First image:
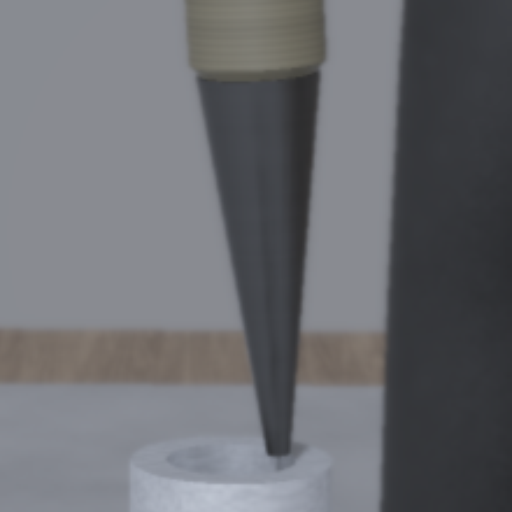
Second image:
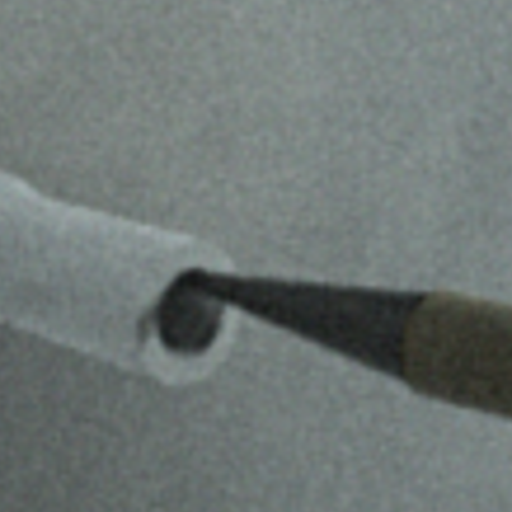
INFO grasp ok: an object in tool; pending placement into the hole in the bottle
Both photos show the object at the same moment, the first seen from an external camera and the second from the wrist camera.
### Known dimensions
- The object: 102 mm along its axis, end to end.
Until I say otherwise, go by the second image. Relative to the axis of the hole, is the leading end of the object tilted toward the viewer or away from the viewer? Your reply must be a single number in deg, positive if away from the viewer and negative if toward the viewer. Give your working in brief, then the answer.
If it were straight, the object would be seen about 45° from end-on
It's seen about 49° from end-on
Its tail end leans 49 - 45 = 4° away from the viewer, so its leading end points toward the viewer
=> -4
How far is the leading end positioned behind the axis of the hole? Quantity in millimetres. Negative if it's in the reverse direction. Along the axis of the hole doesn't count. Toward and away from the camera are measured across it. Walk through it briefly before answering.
The second image: leading end at [192, 277], hole at [191, 313]
The first image: leading end at [278, 453], hole at [231, 459]
Let g be the gap along the axis, d the offset away from the second image's camera, and s the offset downward in the second image
s ≈ -4.2 mm
In the second image it looks -1.1 mm out along the axis: 0.71 g + 0.7 d + 0.01 s = -1.1
In the first image it looks 0.5 mm out along the axis: 0.97 g - 0.09 d + 0.22 s = 0.5
Solving: g = 1.2 mm, d = -2.7 mm
=> -2.7
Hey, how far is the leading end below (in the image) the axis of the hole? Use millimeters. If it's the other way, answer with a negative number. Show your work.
Leading end at [192, 277], hole at [191, 313]
Gap along the axis ≈ 1.3 mm
Pushed straight in, it lands at [185, 275]
Its miss has a component of 34.8 px toward the top of the picture
Scale that way ≈ 8.25 px/mm
Offset = 34.8 / 8.25 = 4.2 mm
=> -4.2
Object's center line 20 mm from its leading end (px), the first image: [266, 232]
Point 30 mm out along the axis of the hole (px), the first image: [236, 127]
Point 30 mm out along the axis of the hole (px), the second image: [380, 369]
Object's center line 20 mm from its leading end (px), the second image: [322, 313]
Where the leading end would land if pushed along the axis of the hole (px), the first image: [278, 467]
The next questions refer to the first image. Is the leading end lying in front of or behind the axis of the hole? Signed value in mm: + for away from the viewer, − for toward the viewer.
-2.8
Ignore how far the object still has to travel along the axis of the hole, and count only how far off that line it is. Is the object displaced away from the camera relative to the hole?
No
